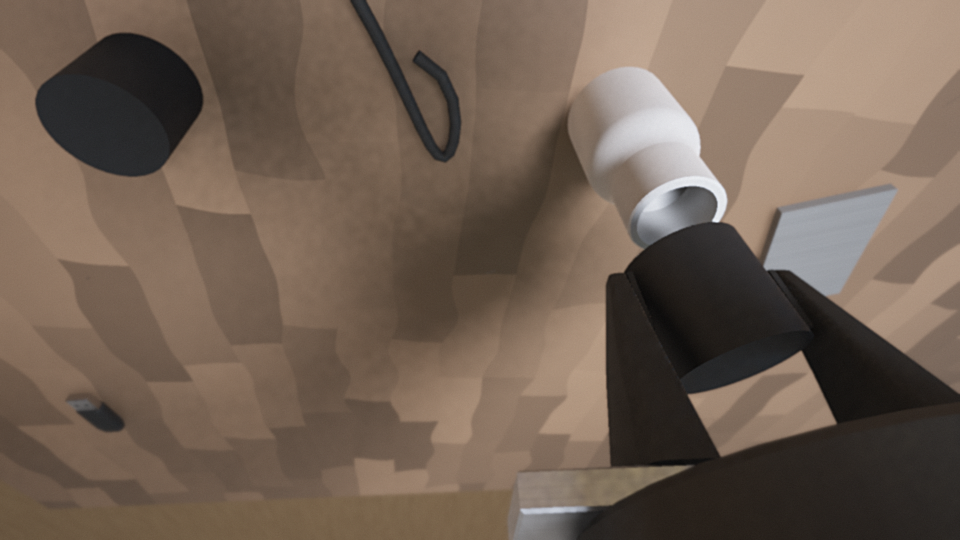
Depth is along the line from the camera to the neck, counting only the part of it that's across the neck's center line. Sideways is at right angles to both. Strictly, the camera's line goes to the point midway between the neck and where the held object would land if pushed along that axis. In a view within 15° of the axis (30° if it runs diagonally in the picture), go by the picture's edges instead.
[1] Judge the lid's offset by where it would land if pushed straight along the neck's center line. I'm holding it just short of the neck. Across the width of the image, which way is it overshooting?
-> To the left.

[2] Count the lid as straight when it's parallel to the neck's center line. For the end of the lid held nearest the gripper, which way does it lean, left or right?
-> right

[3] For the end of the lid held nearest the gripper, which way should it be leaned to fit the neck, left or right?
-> left

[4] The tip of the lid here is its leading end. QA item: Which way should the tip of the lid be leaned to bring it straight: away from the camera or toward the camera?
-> The tip should be leaned 12° away from the camera.

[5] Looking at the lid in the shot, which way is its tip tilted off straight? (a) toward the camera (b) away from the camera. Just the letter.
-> a
